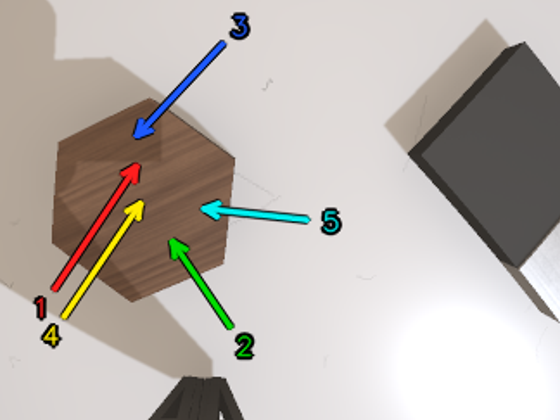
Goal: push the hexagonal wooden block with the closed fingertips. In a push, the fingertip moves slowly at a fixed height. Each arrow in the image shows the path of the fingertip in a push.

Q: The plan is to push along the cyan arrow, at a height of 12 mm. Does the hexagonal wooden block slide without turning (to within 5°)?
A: Yes.
